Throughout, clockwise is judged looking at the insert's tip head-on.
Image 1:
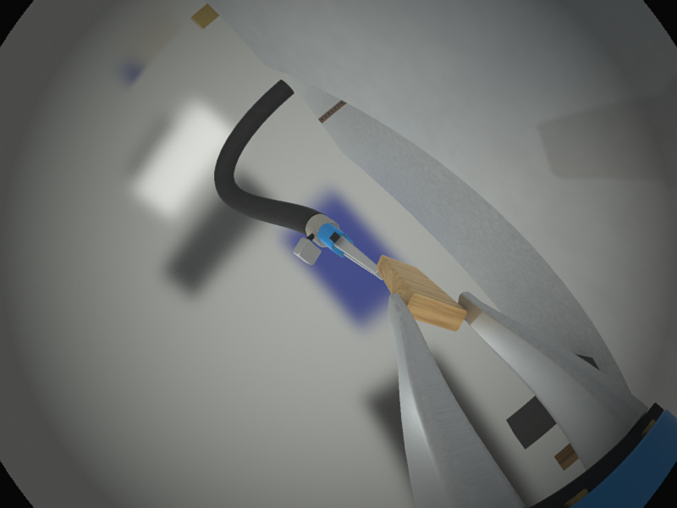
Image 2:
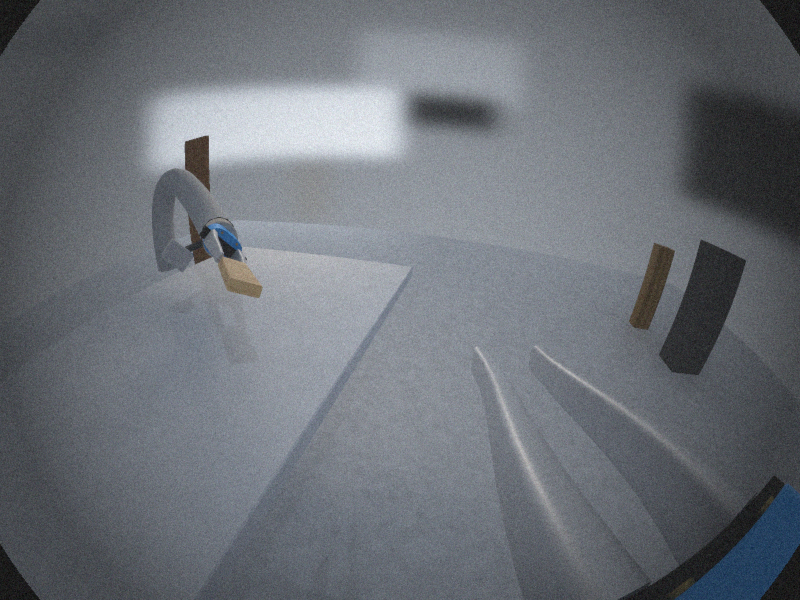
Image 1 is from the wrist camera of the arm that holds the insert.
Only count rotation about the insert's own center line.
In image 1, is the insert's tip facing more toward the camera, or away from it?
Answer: Away

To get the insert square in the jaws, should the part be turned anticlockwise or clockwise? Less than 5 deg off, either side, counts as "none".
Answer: Clockwise

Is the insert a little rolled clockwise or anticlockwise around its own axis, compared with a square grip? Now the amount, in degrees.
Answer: Anticlockwise, 19.5 deg
